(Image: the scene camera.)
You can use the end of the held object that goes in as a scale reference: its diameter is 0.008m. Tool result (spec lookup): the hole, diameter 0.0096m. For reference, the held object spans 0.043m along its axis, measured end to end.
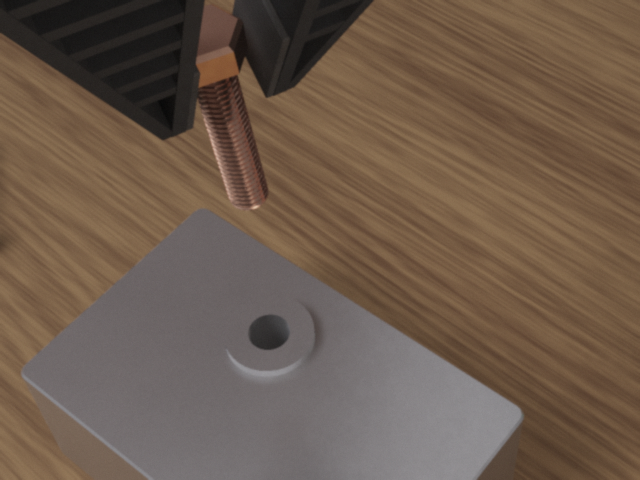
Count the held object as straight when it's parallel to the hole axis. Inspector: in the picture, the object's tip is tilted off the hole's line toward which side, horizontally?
Right

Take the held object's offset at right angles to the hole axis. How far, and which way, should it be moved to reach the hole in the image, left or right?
1 mm left
